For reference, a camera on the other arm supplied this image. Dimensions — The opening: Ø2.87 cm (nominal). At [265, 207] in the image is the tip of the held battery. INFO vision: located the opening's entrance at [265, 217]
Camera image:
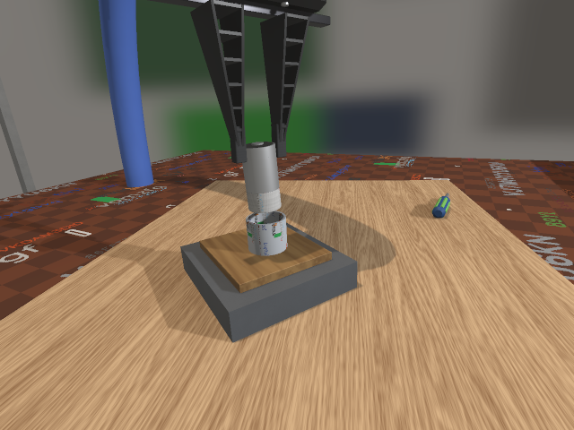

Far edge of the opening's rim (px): [265, 211]
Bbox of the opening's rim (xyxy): [247, 211, 283, 223]
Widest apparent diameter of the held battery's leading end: 33 px
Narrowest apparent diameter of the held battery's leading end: 11 px
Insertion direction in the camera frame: [0.05, 0.94, 0.33]
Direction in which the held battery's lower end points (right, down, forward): [0.09, 0.93, 0.36]
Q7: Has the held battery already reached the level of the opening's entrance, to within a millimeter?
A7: No
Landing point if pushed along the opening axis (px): [265, 216]
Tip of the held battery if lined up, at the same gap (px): [265, 208]
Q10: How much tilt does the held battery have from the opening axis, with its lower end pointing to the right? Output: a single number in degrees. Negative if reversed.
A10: 2.4
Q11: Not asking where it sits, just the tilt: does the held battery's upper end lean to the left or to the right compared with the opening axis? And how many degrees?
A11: 2.4° left
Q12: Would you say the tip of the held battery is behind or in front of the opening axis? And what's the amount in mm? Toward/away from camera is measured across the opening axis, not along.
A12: Can't tell exactly from this view: somewhere between 4 mm in front and 6 mm behind. I'd look again from closer, or from another side.
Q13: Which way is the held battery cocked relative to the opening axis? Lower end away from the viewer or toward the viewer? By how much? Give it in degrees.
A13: 1.8° away
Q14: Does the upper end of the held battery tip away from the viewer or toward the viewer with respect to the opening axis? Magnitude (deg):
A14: 1.8° toward
